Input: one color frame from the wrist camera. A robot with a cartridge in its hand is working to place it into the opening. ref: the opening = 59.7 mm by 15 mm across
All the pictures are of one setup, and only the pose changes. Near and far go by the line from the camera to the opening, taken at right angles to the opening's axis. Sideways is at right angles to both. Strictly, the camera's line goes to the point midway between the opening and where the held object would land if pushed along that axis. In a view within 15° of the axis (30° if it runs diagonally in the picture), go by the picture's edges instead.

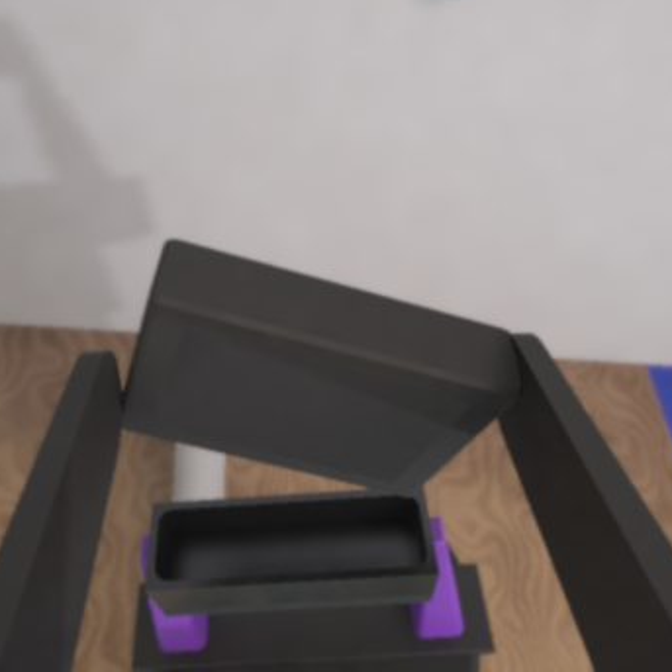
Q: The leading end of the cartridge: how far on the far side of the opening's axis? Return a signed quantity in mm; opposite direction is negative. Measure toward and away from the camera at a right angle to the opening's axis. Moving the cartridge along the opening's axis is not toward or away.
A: 6.3

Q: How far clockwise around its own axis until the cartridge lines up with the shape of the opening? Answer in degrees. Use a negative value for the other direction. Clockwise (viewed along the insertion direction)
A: -8
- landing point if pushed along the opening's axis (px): (286, 506)
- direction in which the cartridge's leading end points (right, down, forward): [-0.28, 0.68, 0.68]

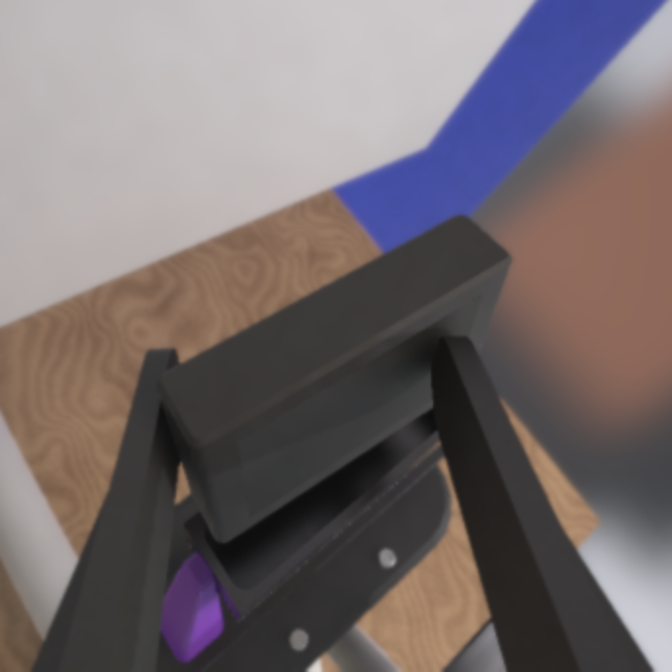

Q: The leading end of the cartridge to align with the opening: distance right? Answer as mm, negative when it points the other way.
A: 3.1

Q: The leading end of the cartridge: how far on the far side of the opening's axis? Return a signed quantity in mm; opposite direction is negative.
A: 0.8

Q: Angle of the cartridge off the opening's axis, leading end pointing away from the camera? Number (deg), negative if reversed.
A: -4

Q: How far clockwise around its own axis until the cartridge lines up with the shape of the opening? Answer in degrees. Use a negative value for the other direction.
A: -6
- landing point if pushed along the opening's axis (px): (327, 449)
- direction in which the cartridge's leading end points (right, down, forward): [0.03, 0.68, 0.73]

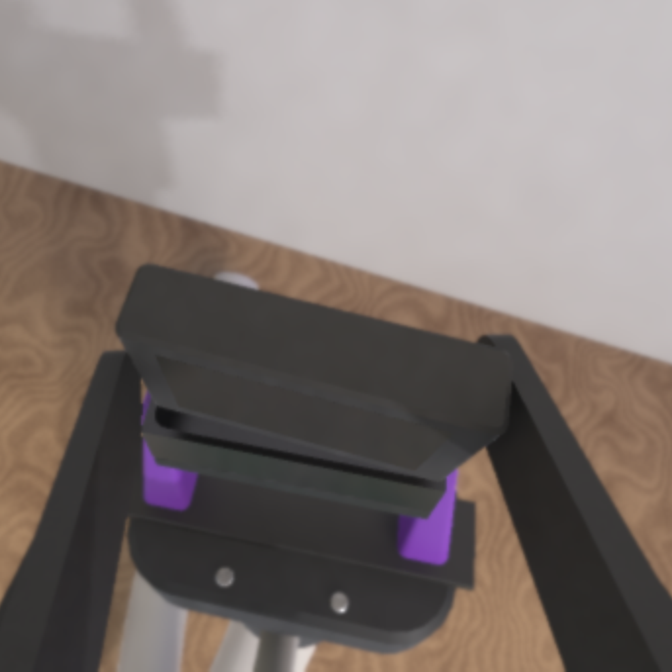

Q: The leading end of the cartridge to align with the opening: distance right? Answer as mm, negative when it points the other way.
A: -0.9

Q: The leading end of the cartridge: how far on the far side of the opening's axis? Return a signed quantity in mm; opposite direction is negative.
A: -3.4

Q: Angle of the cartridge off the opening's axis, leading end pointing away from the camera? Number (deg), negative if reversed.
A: 7

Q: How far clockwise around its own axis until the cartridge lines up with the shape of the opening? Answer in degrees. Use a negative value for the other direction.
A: -4
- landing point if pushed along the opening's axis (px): (300, 433)
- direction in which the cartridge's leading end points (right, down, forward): [0.00, 0.51, 0.86]

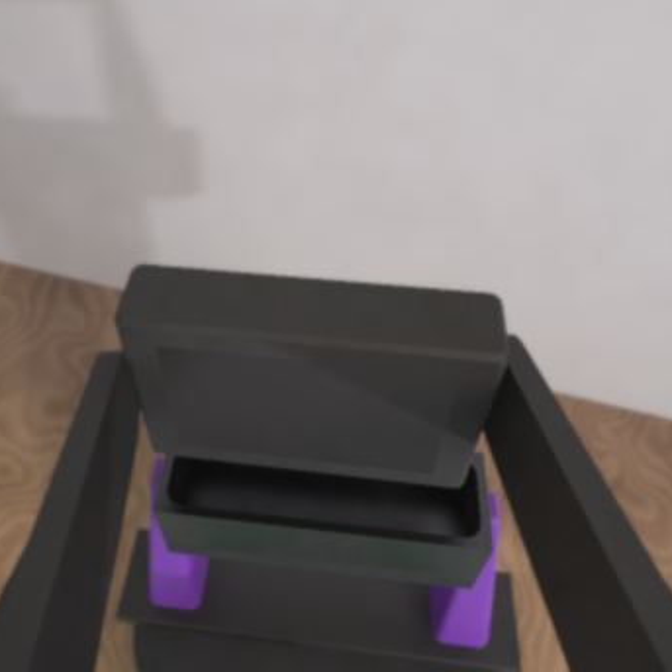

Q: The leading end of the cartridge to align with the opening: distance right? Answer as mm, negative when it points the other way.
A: 3.3

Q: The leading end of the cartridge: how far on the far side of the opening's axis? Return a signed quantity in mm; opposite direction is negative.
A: 3.3

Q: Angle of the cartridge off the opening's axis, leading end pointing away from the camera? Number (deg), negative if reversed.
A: -2

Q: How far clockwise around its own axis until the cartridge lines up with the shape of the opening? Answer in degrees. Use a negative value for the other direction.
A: -1
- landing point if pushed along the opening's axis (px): (305, 463)
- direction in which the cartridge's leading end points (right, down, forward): [0.02, 0.73, 0.68]
